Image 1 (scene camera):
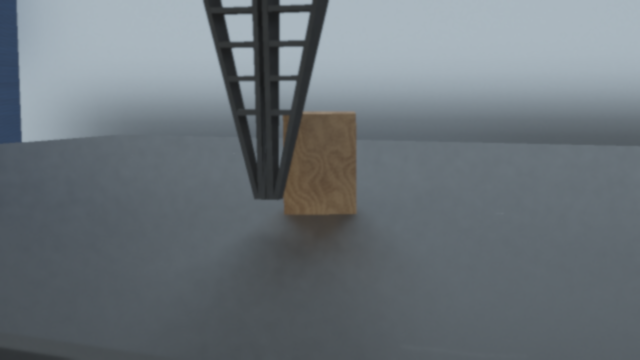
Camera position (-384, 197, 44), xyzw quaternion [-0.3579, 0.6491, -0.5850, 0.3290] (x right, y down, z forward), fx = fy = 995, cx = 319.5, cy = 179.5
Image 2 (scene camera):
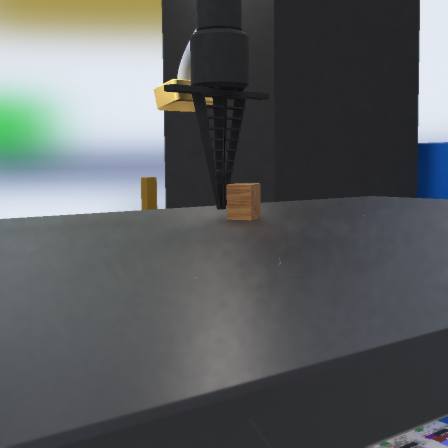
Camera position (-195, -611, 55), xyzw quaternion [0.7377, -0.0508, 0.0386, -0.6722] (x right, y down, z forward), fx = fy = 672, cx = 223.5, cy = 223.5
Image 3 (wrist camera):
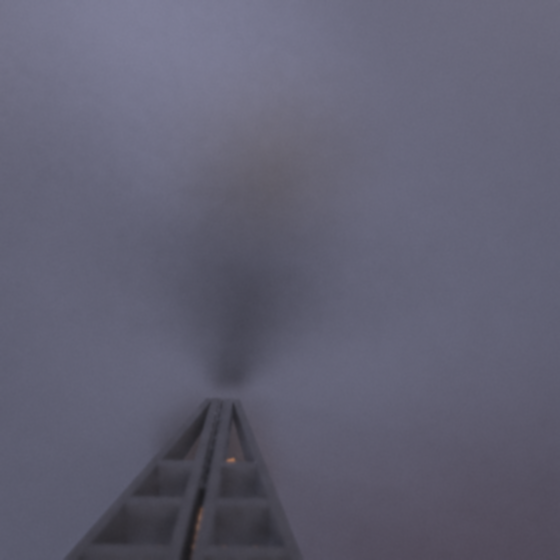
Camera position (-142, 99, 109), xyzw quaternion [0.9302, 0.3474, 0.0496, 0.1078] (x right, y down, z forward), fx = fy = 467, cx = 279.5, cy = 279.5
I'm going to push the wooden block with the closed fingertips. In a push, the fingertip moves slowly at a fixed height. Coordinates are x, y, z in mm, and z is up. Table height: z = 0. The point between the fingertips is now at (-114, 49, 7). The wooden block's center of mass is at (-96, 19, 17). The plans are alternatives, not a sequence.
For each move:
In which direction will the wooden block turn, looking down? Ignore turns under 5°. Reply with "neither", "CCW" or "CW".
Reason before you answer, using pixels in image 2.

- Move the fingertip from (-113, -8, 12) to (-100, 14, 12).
Center of mass: (243, 201)
Path: (229, 208) to (241, 206)
The line of the push goes through the center of mass.
That leaves almost no lever to turn it.
Answer: neither

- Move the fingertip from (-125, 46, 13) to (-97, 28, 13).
Center of mass: (243, 201)
Path: (210, 204) to (241, 204)
Looking along the push, its line passes 7 mm left of the center of mass.
Pushing on the left turns it clockwise.
Answer: CW

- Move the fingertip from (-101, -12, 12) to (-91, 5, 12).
Center of mass: (243, 201)
Path: (243, 208) to (252, 207)
Looking along the push, its line passes 12 mm right of the center of mass.
Pushing on the right turns it counterclockwise.
Answer: CCW

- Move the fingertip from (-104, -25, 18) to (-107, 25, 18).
Center of mass: (243, 201)
Path: (242, 202) to (231, 199)
Looking along the push, its line passes 10 mm left of the center of mass.
Pushing on the left turns it clockwise.
Answer: CW

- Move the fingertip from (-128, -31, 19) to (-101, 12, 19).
Center of mass: (243, 201)
Path: (216, 202) to (240, 198)
The line of the push goes through the center of mass.
That leaves almost no lever to turn it.
Answer: neither
